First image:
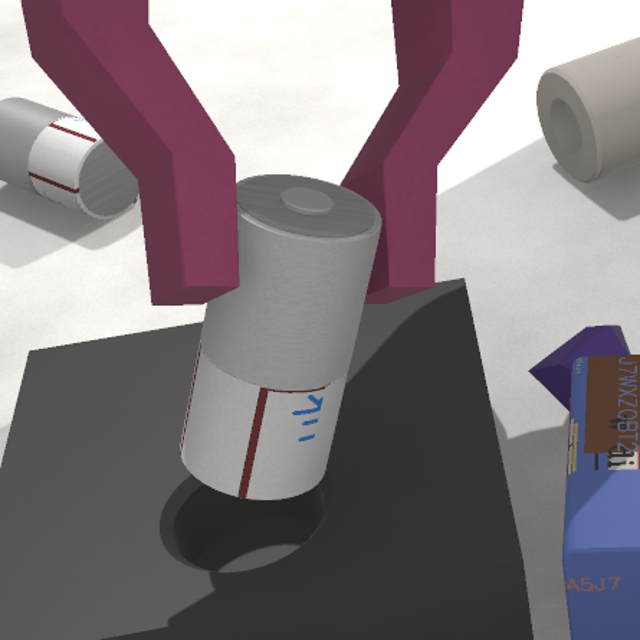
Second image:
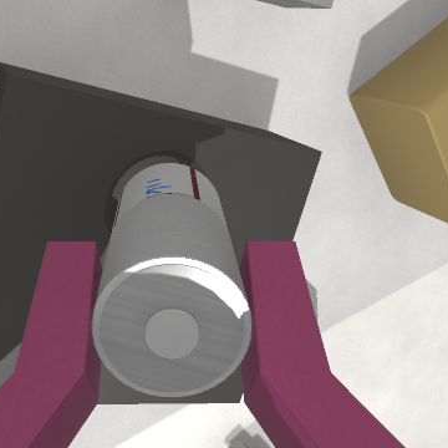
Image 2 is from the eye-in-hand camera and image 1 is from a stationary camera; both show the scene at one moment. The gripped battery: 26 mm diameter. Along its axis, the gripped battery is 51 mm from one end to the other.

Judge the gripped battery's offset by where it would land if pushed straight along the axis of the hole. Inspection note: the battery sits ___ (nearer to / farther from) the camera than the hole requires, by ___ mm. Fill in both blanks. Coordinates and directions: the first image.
Nearer to, 4 mm

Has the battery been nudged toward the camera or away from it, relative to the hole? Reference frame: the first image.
Toward it

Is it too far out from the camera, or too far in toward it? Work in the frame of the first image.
Too far in toward the camera, 4 mm.

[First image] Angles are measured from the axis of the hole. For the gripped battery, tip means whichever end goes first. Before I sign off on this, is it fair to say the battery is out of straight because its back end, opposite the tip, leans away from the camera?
Yes

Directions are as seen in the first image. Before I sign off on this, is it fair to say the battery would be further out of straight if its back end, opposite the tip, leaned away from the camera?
Yes

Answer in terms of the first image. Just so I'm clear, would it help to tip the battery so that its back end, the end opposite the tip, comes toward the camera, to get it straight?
Yes

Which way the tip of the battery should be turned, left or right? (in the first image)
It should be turned to the right.

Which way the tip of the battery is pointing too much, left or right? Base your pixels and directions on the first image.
It points too much to the left.

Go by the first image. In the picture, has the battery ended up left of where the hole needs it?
No
